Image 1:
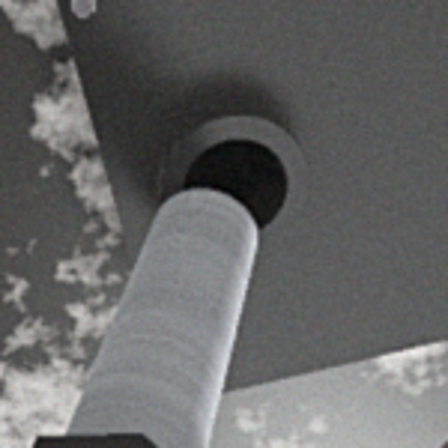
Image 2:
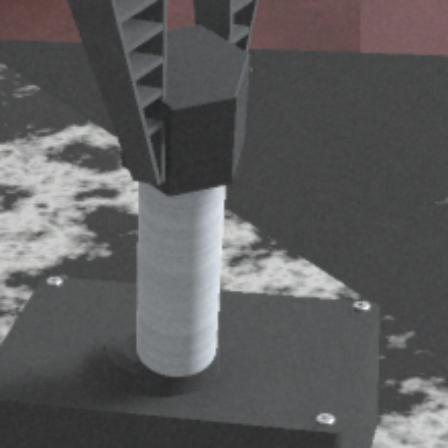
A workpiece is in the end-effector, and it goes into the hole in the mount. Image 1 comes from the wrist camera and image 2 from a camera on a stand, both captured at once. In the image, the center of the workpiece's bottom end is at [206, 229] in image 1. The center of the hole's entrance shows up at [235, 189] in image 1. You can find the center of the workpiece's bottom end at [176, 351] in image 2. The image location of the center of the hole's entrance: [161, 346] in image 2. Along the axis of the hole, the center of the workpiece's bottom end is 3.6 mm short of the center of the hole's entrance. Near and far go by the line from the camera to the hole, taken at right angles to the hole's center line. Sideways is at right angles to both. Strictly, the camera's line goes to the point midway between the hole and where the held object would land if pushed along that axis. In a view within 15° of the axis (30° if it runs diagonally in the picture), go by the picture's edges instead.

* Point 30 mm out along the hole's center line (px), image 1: [258, 239]
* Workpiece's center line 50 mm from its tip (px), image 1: [158, 373]
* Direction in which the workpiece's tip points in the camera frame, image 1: [0.28, -0.58, 0.77]
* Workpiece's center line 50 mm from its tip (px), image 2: [180, 233]
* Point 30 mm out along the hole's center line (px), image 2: [159, 257]
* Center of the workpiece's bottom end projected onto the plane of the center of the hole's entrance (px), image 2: [176, 361]
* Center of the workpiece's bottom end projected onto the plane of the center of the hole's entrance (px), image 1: [204, 223]

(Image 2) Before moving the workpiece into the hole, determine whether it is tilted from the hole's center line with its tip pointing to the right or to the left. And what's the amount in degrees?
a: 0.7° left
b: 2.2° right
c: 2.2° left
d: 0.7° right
c

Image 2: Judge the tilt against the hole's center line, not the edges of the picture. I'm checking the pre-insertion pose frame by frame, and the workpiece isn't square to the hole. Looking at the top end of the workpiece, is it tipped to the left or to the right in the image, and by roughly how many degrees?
To the right, about 2.2°

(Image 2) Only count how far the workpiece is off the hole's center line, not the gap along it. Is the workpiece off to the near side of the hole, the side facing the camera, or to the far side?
near

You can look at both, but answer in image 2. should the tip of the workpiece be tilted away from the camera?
no

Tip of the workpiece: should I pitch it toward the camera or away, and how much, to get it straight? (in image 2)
Toward, 20.0°

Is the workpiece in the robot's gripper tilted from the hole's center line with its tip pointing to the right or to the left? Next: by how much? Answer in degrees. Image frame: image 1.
Right, 19.6°

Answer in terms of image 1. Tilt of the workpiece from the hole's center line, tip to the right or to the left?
Right

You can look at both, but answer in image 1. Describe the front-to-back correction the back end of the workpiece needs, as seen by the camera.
Leaning toward the camera
